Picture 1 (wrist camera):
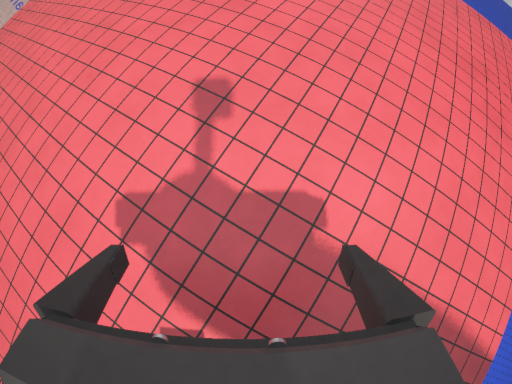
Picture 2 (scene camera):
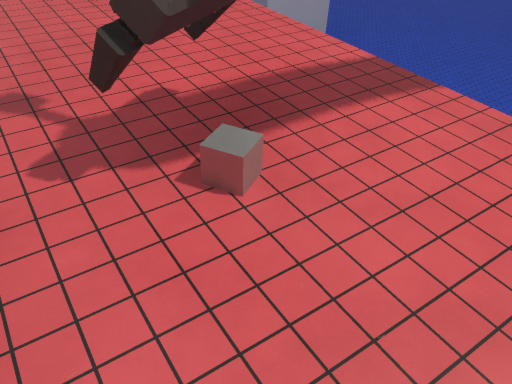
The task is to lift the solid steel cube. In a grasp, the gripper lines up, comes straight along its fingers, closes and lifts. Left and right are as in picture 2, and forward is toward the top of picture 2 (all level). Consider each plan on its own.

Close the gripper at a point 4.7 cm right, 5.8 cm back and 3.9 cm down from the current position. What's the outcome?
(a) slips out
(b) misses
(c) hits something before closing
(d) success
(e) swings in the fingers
d

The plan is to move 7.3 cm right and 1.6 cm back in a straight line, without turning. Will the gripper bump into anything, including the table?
No.

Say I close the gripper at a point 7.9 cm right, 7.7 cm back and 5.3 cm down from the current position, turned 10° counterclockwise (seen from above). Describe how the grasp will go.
It slips out as the fingers close.

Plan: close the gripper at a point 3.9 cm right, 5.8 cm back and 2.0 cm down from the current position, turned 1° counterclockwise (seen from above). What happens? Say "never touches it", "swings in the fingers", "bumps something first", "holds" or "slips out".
never touches it

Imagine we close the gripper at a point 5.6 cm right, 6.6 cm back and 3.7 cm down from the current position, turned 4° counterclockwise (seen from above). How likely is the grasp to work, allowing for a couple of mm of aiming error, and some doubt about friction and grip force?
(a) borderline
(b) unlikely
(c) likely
c

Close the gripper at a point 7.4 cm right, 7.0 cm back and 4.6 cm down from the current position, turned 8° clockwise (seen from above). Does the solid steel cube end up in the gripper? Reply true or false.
true

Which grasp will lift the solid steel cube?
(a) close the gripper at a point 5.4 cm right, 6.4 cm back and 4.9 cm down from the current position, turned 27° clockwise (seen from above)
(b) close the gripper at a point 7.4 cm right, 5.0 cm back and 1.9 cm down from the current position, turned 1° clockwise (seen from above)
(a)

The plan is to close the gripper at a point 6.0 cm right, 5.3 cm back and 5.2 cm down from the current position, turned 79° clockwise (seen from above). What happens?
It's held firmly, and lifts cleanly.
